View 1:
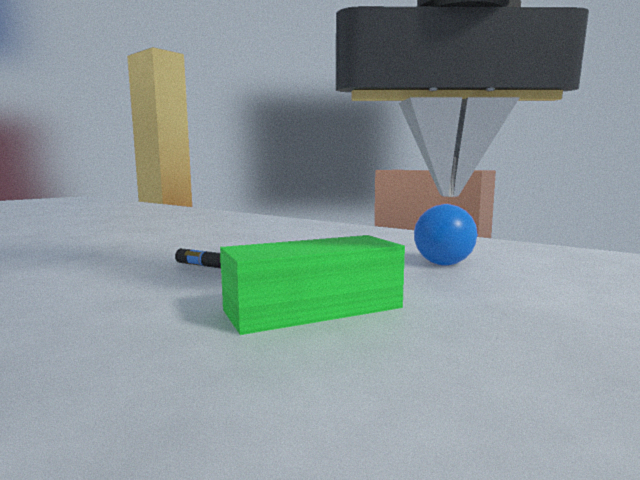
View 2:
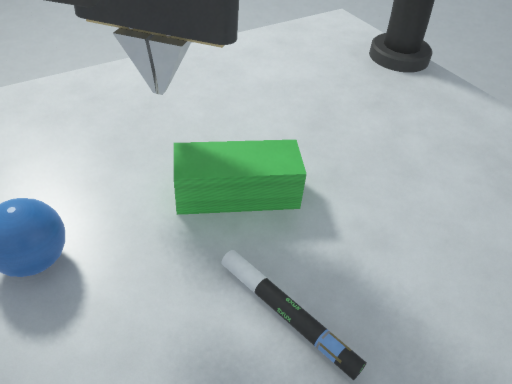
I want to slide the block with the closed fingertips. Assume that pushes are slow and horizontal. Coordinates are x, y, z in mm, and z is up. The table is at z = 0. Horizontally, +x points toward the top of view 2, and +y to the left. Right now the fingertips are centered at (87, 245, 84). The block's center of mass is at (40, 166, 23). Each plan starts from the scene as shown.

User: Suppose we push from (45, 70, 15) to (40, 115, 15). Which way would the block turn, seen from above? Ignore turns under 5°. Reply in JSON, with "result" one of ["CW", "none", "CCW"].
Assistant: {"result": "none"}

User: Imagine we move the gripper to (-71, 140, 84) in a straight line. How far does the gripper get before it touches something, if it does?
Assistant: All the way

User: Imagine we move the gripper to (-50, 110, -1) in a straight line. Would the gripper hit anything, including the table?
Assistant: Yes.

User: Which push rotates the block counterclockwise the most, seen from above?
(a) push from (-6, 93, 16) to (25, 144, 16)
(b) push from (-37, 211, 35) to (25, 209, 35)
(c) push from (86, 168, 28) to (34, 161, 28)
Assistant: (a)

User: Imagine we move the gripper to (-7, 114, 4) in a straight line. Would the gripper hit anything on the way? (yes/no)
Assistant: yes
